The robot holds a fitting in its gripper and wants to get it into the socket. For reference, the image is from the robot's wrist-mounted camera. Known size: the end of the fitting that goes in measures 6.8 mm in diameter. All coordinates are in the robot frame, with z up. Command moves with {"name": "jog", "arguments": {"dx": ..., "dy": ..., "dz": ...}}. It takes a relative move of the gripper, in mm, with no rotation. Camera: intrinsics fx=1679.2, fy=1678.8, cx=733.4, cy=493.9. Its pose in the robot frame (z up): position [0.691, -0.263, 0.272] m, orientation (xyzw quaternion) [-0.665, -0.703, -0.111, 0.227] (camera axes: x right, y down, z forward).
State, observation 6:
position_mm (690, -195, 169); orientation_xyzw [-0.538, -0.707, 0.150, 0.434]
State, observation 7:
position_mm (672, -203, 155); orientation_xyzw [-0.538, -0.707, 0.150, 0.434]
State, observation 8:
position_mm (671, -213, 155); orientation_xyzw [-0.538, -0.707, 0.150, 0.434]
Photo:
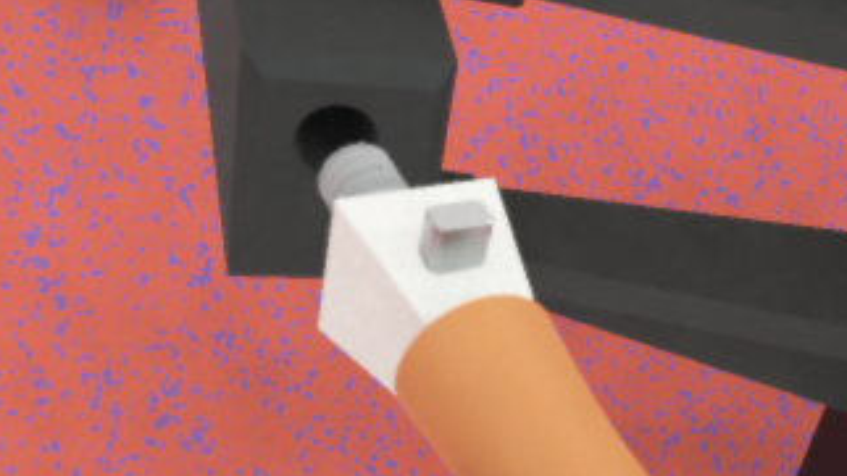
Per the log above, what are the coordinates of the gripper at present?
(671, -213, 155)

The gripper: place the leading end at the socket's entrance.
{"name": "jog", "arguments": {"dx": -5, "dy": 0, "dz": -6}}

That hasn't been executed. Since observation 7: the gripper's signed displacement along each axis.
(-1, -10, 0)
